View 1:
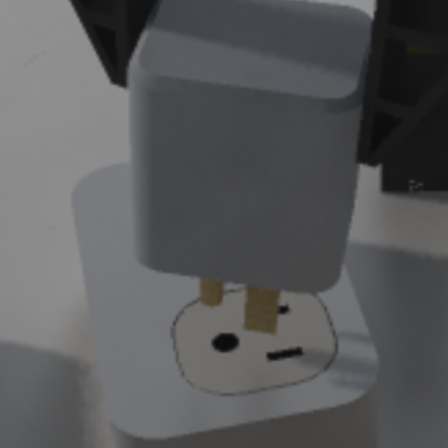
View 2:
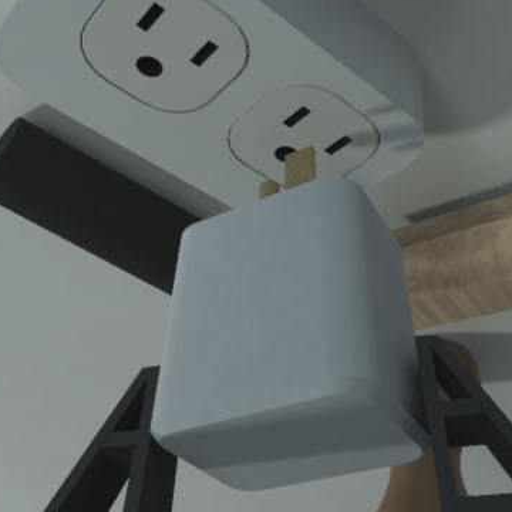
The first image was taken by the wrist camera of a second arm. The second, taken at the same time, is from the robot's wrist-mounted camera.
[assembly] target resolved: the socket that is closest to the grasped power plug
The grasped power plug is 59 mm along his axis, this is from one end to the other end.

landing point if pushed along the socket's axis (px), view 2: [296, 146]
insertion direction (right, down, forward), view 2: [0.08, -0.75, 0.66]

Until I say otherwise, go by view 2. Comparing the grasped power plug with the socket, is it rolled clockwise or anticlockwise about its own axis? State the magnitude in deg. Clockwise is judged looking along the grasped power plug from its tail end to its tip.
clockwise, 21.2 degrees

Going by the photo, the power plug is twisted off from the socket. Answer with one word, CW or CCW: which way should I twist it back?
CCW
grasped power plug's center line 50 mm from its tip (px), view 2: [292, 393]
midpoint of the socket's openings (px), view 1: [253, 337]
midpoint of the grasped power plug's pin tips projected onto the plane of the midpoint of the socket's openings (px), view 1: [243, 338]
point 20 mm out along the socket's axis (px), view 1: [247, 264]
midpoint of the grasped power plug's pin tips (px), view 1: [240, 305]
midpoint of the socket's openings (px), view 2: [302, 142]
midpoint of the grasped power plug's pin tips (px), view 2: [292, 177]

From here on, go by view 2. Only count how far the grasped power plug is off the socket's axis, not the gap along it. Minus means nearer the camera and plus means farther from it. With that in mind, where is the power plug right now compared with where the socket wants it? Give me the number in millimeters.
+1.6 mm
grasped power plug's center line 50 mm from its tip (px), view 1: [254, 87]
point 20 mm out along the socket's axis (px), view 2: [295, 211]

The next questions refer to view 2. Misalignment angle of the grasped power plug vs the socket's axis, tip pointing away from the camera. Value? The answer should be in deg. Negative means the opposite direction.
4.8

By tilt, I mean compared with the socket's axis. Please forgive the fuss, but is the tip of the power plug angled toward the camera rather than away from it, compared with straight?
No

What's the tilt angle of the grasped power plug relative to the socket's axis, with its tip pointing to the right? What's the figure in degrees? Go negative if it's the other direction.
-4.5

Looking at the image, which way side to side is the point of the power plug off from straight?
Left

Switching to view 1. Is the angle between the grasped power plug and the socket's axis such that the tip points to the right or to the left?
left

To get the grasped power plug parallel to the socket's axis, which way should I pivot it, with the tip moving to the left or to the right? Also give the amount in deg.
right, 6.6 degrees
